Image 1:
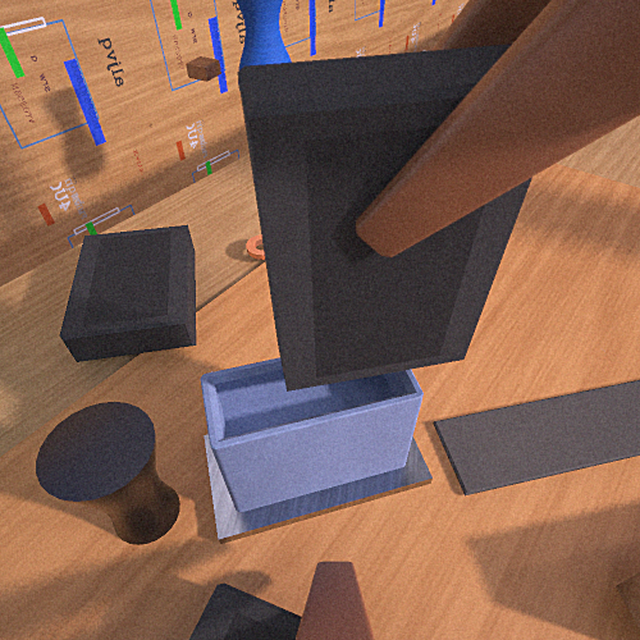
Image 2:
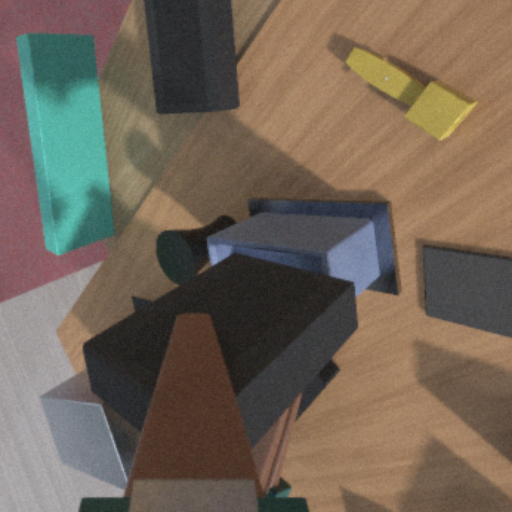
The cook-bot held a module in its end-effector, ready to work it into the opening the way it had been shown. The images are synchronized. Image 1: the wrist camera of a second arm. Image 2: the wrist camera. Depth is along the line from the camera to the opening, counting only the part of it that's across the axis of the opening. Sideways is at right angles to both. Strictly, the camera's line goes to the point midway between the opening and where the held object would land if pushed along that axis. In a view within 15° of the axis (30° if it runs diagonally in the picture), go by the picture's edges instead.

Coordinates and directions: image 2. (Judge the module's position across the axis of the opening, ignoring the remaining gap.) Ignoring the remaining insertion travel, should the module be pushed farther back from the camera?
Yes.

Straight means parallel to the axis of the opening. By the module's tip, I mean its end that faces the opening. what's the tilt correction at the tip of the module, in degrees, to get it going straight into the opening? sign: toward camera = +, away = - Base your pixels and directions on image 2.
-2°

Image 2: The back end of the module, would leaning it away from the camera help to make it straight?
No

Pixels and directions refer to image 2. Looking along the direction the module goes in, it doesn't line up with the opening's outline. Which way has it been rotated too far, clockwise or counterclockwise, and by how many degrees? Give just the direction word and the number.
clockwise 4

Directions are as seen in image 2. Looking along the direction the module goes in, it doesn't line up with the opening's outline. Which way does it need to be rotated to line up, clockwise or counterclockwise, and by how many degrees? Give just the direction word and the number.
counterclockwise 4

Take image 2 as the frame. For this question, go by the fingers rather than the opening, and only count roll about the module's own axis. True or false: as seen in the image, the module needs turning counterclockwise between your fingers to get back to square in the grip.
False

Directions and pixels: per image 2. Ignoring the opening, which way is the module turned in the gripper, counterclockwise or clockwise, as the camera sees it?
It's turned counterclockwise in the gripper.

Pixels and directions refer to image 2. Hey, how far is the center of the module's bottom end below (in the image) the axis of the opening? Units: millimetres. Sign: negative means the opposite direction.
8.9
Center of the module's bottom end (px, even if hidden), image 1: [369, 355]
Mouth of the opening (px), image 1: [310, 384]
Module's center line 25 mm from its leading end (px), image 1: [376, 287]
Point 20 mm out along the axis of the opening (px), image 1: [307, 333]
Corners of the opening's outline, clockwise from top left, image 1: [213, 380], [385, 342], [408, 389], [222, 434]
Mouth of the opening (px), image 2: [262, 273]
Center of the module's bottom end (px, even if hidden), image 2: [291, 284]
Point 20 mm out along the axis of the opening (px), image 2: [229, 294]
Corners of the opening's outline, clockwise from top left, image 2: [212, 244], [317, 260], [324, 309], [218, 284]
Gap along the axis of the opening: 5.6 mm
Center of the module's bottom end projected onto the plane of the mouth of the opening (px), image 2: [300, 278]
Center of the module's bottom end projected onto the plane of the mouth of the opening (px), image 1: [368, 368]

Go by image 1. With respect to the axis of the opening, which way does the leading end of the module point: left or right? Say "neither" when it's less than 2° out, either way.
neither
